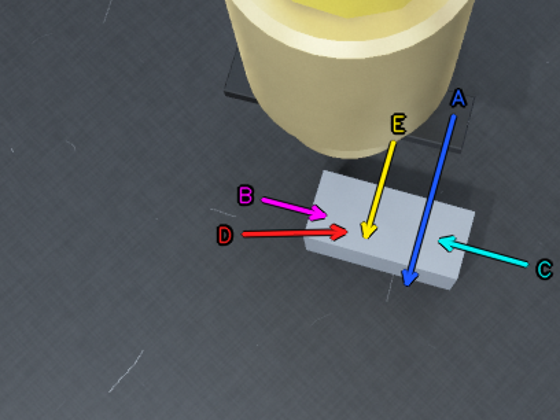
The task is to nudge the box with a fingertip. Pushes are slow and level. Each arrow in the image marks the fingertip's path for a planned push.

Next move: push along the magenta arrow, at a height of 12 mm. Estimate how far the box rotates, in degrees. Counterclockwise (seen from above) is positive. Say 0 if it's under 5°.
0
